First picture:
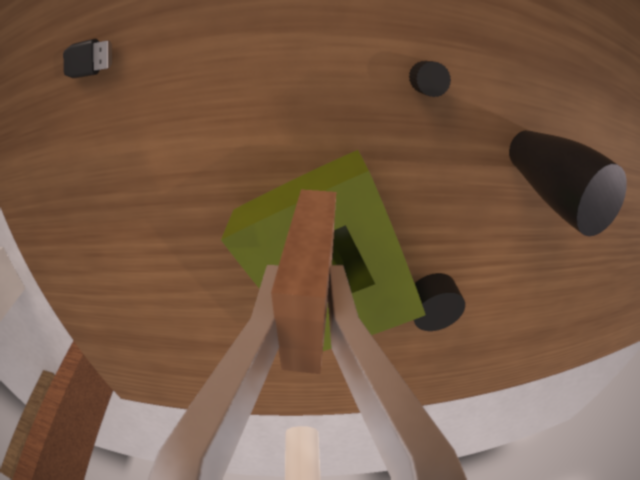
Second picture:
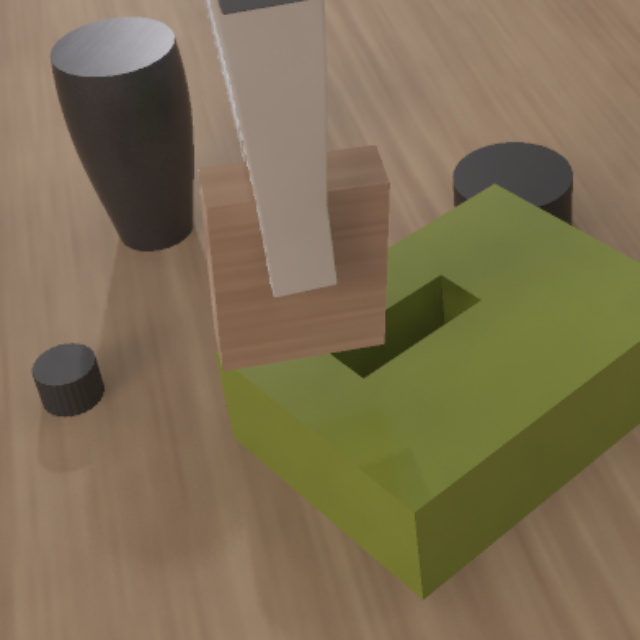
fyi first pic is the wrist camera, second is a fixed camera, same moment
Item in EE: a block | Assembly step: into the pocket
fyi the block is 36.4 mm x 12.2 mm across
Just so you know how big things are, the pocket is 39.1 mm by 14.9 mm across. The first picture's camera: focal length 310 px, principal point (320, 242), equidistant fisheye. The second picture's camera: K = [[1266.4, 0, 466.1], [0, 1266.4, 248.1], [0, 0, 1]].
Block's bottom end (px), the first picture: (317, 233)
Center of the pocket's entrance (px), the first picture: (347, 262)
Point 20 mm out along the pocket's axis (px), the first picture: (352, 291)
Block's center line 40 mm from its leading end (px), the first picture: (303, 316)
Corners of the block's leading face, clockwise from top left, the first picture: (301, 189), (336, 192), (331, 269), (301, 267)
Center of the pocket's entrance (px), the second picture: (404, 324)
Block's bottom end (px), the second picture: (299, 337)
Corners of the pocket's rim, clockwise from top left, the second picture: (323, 349), (441, 274), (481, 300), (363, 378)
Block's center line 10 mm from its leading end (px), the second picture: (298, 307)
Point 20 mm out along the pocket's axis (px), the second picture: (398, 261)
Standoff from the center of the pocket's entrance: 16.7 mm
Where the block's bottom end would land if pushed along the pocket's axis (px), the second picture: (308, 391)
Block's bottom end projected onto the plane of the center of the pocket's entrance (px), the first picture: (316, 212)
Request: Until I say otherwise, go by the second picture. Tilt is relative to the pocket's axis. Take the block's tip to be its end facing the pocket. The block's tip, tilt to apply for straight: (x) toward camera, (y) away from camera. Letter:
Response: x
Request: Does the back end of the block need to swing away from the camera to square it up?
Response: Yes
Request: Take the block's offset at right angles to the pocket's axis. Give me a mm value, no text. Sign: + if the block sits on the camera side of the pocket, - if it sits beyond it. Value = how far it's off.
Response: 18.9
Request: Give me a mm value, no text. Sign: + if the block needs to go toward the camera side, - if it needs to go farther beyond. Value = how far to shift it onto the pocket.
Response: -18.9
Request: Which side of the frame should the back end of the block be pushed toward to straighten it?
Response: Left
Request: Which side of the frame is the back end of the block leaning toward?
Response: Right
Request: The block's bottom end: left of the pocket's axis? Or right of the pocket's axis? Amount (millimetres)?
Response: Left, 24.8 mm
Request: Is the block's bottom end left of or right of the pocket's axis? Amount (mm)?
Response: Left, 24.8 mm
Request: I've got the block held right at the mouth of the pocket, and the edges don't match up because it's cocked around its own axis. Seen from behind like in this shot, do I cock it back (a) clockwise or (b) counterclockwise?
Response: b
